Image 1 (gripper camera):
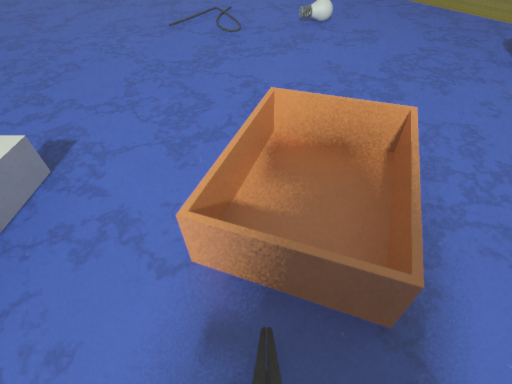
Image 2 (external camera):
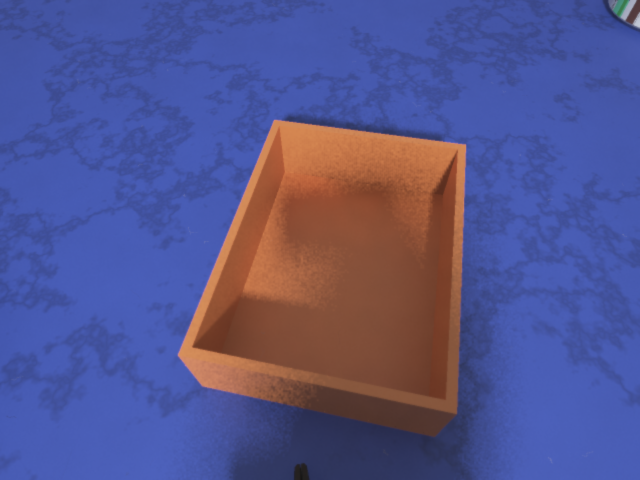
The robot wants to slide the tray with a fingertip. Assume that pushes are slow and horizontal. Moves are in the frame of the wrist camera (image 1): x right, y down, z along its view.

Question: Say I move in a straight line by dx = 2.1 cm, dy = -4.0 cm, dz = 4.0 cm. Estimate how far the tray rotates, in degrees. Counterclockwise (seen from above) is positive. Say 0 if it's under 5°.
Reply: 0
